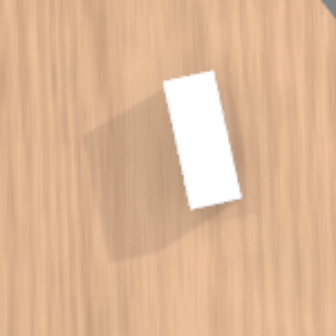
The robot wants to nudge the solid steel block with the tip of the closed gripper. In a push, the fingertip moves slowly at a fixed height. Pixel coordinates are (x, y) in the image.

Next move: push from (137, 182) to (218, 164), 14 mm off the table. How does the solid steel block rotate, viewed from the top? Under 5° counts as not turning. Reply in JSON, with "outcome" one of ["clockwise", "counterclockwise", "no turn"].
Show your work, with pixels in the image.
In the image, it goes mostly right.
The center of mass is at (202, 140).
The push's line passes below the center of mass.
Pushing right, below the center of mass, turns it counterclockwise.
Answer: {"outcome": "counterclockwise"}
